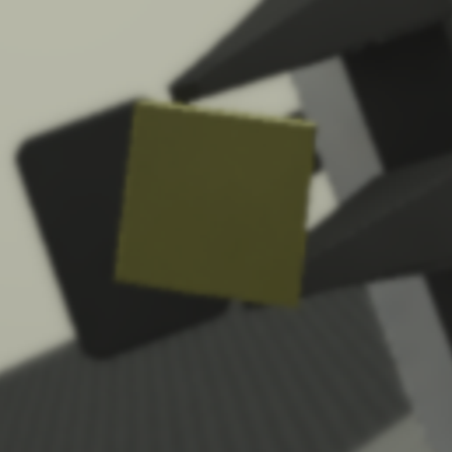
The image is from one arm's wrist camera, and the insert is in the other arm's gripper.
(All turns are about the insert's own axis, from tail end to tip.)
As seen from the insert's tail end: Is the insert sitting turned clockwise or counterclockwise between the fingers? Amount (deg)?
Counterclockwise, 26°

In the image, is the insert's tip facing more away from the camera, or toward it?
Toward
